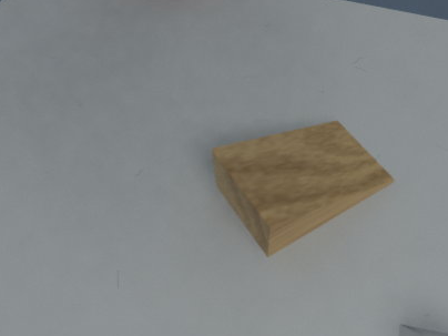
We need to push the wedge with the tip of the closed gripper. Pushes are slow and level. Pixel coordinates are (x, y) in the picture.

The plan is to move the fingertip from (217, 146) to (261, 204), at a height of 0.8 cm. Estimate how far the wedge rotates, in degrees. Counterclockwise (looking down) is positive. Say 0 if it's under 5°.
33
